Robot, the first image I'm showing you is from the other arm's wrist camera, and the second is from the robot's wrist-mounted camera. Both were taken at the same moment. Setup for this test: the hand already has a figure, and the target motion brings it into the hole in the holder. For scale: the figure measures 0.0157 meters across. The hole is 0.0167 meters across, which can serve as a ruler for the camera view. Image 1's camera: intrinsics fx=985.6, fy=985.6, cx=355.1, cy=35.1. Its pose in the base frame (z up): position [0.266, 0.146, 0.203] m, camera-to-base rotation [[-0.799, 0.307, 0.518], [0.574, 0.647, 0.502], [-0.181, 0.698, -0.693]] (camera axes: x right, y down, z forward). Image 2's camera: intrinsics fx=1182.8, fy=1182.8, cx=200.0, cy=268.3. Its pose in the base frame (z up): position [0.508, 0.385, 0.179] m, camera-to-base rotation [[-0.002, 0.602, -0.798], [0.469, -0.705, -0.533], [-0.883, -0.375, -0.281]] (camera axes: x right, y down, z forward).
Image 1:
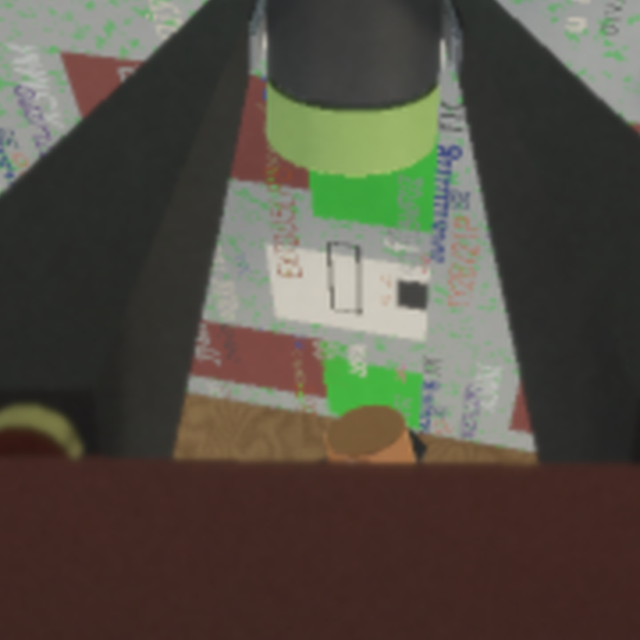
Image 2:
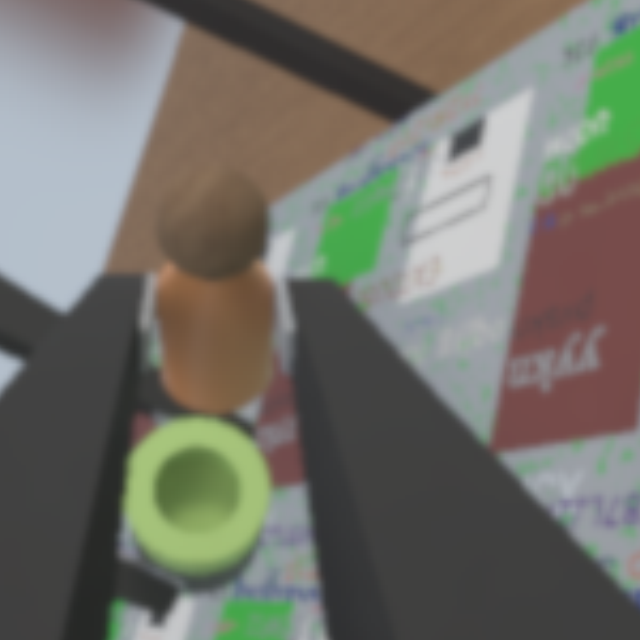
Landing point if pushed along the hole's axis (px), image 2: (211, 474)
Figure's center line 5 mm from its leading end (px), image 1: (370, 451)
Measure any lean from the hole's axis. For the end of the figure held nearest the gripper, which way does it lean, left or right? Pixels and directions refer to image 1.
right
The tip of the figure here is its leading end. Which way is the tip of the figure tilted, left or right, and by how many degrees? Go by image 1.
Left, 14 degrees
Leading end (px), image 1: (364, 428)
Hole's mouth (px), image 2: (197, 489)
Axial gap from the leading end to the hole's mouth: 6.22 cm
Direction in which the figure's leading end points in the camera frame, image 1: [-0.22, -0.95, -0.21]
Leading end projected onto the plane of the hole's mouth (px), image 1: (374, 131)
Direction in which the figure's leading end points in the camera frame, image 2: [0.03, 0.64, 0.77]
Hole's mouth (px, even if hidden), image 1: (351, 135)
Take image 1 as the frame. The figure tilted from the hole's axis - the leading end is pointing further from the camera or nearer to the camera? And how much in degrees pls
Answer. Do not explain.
Further, 9 deg
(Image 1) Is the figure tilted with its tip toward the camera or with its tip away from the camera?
It's tilted 9° with its tip away from the camera.
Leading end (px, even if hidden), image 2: (217, 368)
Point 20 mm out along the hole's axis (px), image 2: (197, 462)
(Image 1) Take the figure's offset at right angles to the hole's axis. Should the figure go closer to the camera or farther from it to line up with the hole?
Closer
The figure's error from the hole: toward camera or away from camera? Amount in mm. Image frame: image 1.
Away from camera, 1.4 mm.
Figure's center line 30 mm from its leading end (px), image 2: (213, 224)
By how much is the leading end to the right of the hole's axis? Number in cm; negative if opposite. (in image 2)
0.28
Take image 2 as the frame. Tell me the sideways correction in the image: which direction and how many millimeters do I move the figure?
Left, 2.8 mm
